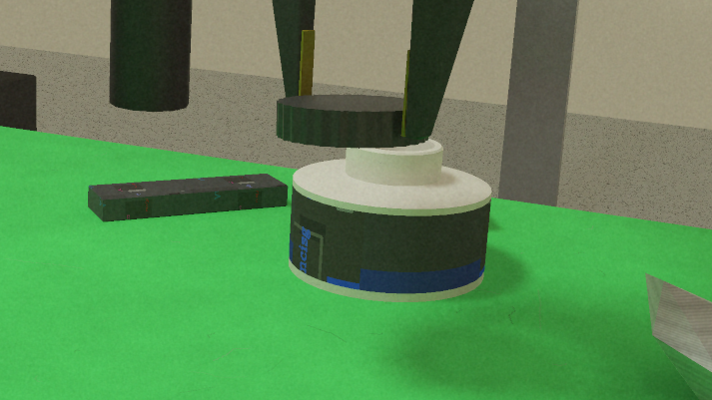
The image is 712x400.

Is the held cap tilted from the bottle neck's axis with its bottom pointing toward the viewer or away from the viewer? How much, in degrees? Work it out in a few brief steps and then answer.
If it were straight, the held cap would be seen about 78° from end-on
It's seen about 82° from end-on
Its rear end leans 82 - 78 = 4° away from the viewer, so its bottom points toward the viewer
Final answer: 4° toward
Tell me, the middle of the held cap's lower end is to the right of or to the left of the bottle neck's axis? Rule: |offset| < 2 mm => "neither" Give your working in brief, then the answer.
Bottom at [352, 136], bottle neck at [395, 142]
Gap along the axis ≈ 25.6 mm
Pushed straight on, it lands at [348, 207]
Its miss has a component of 41.7 px to the left
Scale that way ≈ 2.45 px/mm
Offset = 41.7 / 2.45 = 17.0 mm
Final answer: left
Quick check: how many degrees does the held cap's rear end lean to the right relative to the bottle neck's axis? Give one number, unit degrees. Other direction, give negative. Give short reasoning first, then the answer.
Bottom at [352, 136]
10 mm back along its center line: [353, 107]
If it were straight, that would be at [354, 107]
The difference has a component of 1.2 px to the left
At about 2.92 px/mm, that's 1.2 / 2.92 = 0.4 mm
Its rear end leans asin(0.4 / 10) = 2° that way, so its bottom points to the right
Final answer: -2
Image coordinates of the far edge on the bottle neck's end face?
[395, 133]
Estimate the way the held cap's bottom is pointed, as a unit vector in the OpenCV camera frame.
[-0.03, 0.99, 0.16]
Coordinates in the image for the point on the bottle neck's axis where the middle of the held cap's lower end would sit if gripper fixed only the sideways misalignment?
[399, 88]
